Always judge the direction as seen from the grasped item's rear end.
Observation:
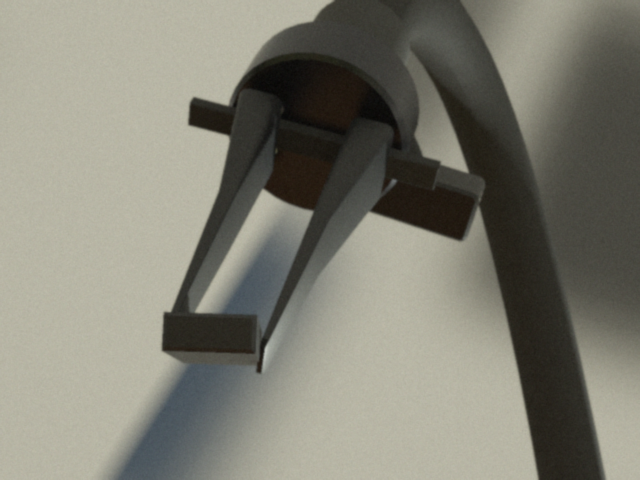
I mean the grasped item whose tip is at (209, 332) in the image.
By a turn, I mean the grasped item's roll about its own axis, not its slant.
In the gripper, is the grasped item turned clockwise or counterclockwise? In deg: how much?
14° clockwise
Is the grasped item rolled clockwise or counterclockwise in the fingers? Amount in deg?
14° clockwise
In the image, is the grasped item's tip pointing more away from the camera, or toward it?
toward
